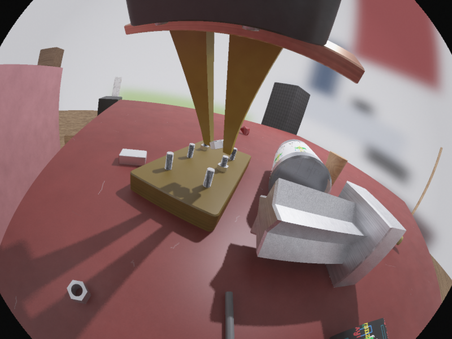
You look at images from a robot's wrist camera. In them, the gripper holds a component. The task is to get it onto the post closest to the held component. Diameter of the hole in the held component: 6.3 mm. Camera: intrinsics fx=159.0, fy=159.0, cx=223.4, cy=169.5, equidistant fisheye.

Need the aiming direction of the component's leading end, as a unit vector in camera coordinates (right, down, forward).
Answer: [0.16, 0.94, 0.30]

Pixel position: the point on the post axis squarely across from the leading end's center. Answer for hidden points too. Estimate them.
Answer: [216, 149]

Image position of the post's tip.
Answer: [211, 169]

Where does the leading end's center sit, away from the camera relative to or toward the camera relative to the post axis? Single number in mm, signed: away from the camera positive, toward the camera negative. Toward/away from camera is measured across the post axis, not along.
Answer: 6.1

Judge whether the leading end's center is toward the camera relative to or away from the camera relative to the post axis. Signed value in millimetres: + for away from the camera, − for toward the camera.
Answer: 6.1

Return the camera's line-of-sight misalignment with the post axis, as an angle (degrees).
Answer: 65.1°

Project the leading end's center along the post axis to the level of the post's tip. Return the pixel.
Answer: [213, 166]

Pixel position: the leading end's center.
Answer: [218, 147]

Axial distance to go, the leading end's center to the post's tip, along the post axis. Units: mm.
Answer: 15.2 mm

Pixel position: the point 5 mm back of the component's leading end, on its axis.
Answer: [217, 141]

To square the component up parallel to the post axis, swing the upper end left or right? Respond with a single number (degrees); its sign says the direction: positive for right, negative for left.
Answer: 25.3

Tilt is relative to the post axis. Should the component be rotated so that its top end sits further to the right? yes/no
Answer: yes
